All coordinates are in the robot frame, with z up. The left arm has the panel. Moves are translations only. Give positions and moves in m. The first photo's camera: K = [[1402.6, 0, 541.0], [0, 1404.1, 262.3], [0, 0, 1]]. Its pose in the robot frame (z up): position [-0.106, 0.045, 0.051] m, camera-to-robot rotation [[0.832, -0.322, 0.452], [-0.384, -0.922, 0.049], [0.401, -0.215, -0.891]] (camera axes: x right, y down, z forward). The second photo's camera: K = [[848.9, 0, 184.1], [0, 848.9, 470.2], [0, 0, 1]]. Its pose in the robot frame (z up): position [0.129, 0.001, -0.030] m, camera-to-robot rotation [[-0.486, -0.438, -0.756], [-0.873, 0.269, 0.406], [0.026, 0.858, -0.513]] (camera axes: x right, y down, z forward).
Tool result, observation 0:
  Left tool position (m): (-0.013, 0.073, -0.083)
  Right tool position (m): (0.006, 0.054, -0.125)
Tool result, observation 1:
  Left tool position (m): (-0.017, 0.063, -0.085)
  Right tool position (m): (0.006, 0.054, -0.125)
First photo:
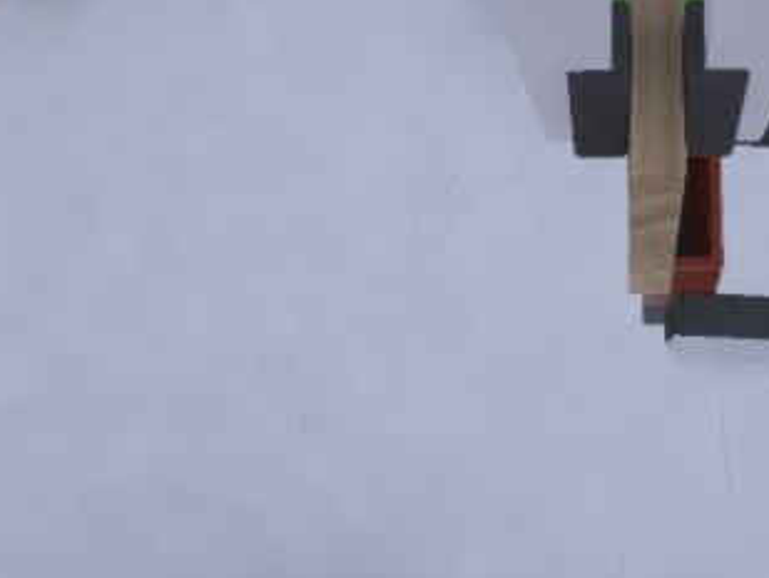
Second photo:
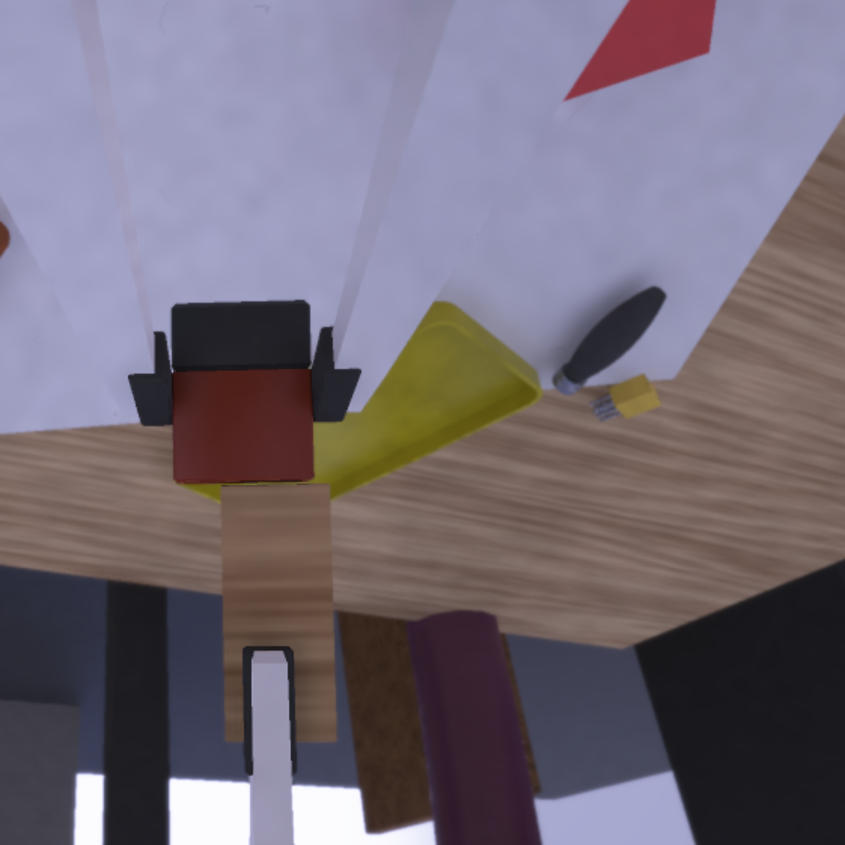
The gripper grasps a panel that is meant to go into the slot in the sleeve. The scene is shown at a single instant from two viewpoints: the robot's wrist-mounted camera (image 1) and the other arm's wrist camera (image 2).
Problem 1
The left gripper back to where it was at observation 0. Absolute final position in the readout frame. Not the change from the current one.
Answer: (-0.013, 0.073, -0.083)
